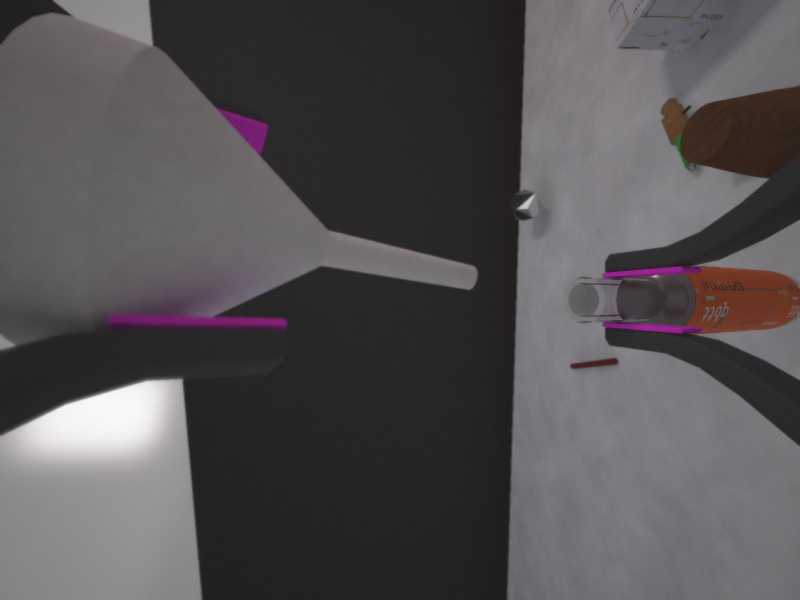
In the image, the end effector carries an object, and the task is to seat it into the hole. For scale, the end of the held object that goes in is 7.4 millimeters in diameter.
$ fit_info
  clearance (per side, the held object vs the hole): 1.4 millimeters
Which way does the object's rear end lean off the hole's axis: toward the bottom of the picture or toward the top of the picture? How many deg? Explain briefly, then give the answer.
Tip at (470, 277)
50 mm back along its center line: (254, 233)
If it were straight, that would be at (251, 270)
The difference has a component of 37.7 px toward the top of the picture
At about 5.24 px/mm, that's 37.7 / 5.24 = 7.2 mm
Its rear end leans asin(7.2 / 50) = 8° that way, so its tip points toward the bottom of the picture
Answer: 8° up
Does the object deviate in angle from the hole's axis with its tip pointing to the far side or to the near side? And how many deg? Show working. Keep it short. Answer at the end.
If it were straight, the object would be seen about 55° from end-on
It's seen about 57° from end-on
Its rear end leans 57 - 55 = 2° to the far side, so its tip points to the near side
Answer: 2° to the near side
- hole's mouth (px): (583, 299)
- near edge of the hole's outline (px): (599, 300)
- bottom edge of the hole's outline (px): (582, 317)
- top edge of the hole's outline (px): (583, 282)
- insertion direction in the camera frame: [0.91, 0.00, 0.41]
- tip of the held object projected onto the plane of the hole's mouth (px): (582, 281)
